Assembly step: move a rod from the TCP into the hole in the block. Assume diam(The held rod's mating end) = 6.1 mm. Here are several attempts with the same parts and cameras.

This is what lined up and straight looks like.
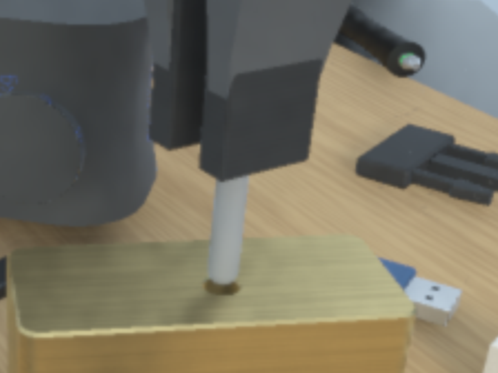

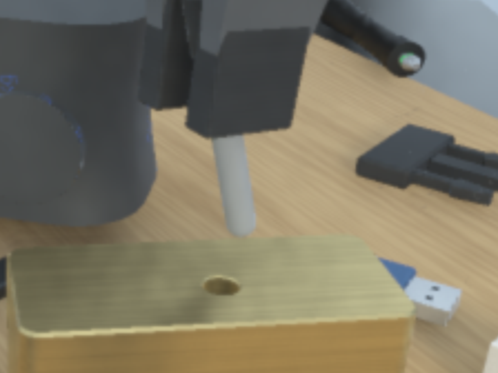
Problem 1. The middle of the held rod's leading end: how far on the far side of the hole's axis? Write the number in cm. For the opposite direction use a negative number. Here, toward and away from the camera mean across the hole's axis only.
1.09

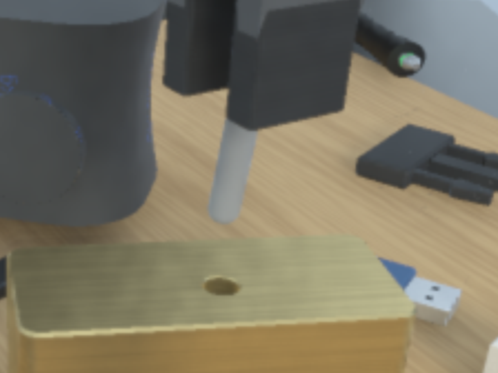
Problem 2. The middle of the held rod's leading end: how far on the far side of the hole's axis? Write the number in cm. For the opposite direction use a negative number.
-0.09

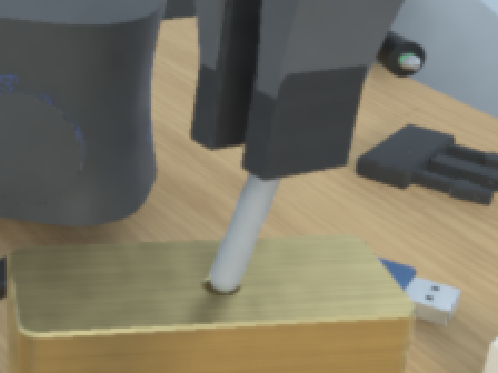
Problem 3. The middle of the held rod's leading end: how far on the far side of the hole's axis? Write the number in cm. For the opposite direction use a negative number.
-0.24

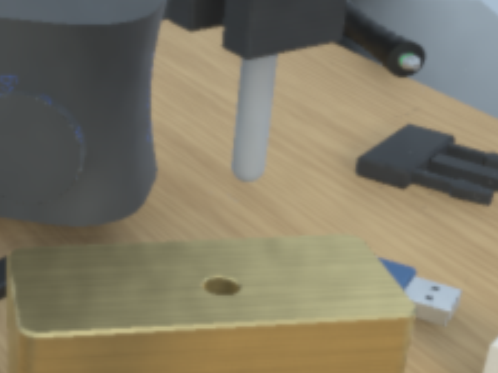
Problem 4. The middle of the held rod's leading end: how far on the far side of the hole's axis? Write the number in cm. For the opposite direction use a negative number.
-0.28

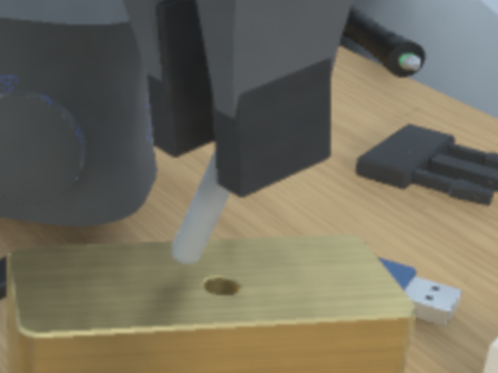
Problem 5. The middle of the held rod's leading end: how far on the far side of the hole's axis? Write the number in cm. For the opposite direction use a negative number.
0.34

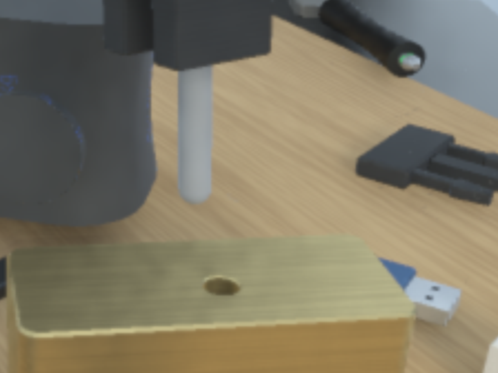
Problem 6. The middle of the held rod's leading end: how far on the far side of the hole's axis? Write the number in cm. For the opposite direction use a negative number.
-0.38

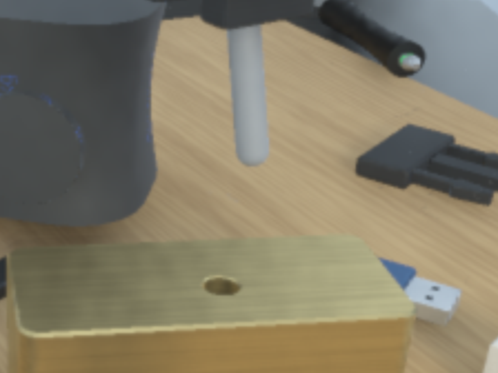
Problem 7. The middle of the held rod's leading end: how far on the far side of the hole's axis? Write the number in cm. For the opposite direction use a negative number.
-0.05
